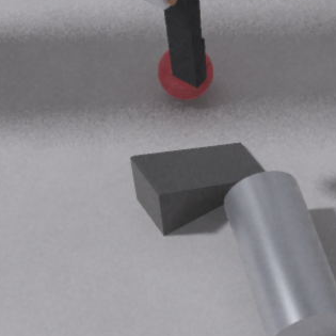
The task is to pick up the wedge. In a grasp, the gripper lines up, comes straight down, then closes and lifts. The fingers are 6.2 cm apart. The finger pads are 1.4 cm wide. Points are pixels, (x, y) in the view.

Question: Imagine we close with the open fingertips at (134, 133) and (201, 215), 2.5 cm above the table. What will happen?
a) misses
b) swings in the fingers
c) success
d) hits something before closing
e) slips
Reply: c
